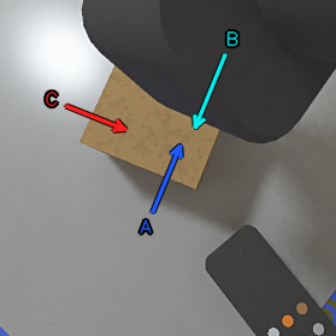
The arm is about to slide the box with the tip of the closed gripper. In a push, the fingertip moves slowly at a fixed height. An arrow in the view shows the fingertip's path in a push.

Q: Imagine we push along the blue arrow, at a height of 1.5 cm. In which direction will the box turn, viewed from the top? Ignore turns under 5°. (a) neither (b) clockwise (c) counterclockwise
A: c
